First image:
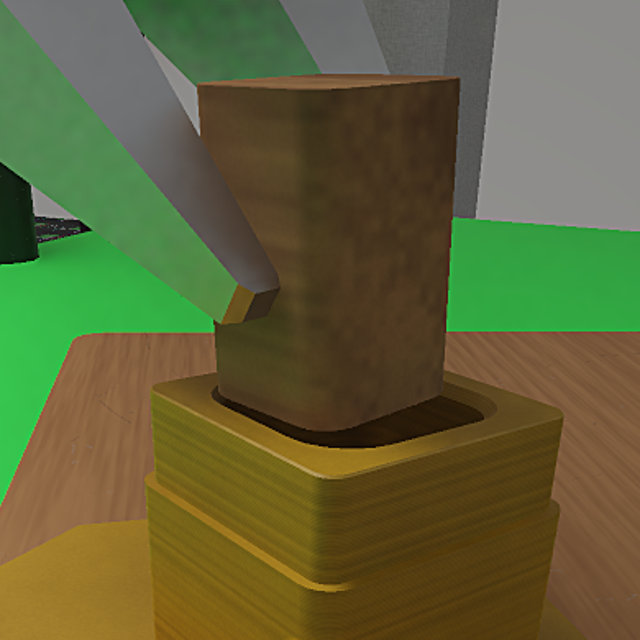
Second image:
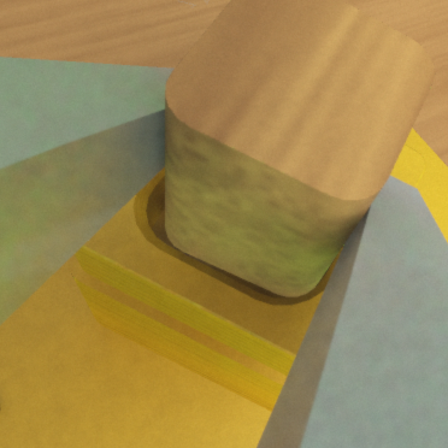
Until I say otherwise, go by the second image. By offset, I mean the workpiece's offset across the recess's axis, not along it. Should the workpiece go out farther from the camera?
Yes
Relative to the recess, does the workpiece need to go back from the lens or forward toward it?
Back from the lens, 4.2 mm.
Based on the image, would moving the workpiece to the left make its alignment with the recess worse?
No
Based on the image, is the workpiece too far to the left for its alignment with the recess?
No
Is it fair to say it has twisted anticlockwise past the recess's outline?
Yes
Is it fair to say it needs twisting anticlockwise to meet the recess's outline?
No
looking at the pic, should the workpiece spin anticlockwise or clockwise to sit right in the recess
clockwise
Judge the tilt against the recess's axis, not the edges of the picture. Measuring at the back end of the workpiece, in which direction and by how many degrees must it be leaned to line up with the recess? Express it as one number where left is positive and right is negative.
+3°
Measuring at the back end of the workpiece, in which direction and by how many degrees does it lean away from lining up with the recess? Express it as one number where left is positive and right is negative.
-3°
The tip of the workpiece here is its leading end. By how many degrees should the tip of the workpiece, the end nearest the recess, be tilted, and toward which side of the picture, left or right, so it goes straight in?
3° to the right
